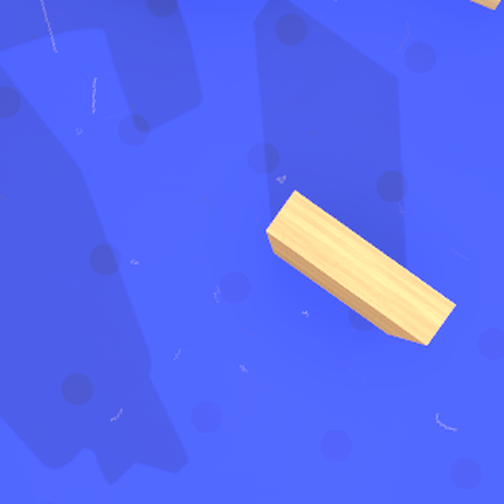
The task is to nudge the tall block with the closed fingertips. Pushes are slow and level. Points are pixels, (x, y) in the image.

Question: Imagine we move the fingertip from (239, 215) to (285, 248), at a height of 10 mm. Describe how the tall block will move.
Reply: It slides along with almost no turn.
